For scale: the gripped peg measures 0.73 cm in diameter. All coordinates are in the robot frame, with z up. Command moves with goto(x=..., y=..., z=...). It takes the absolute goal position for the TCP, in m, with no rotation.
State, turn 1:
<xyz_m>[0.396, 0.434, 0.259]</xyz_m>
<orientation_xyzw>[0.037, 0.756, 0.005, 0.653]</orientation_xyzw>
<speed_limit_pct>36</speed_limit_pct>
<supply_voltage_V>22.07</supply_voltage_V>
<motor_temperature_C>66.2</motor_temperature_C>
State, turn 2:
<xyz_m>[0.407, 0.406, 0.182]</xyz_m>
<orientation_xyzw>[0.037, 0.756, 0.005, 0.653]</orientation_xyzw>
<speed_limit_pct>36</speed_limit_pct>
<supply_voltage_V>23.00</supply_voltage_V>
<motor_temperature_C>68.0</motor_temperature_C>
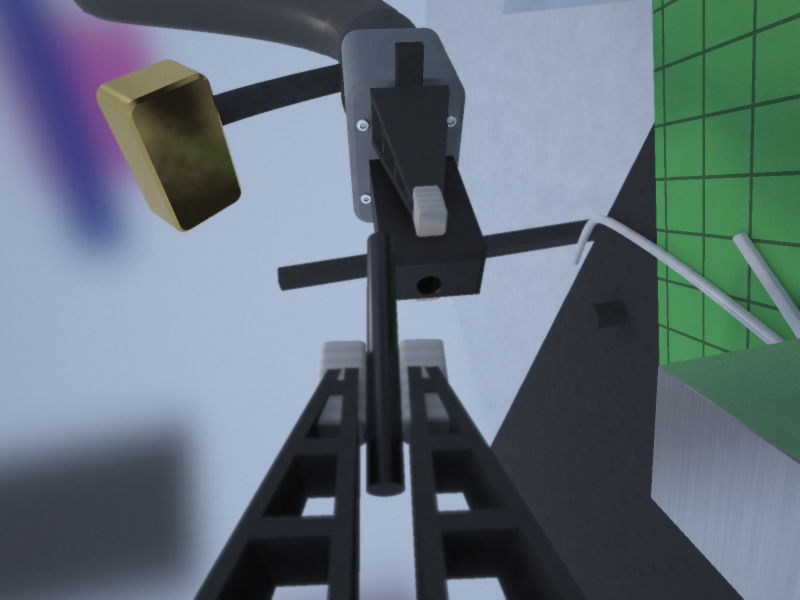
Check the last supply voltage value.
23.00 V
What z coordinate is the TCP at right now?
0.182
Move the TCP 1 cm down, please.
goto(x=0.407, y=0.406, z=0.172)
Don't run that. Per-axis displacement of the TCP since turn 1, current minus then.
[0.011, -0.028, -0.077]
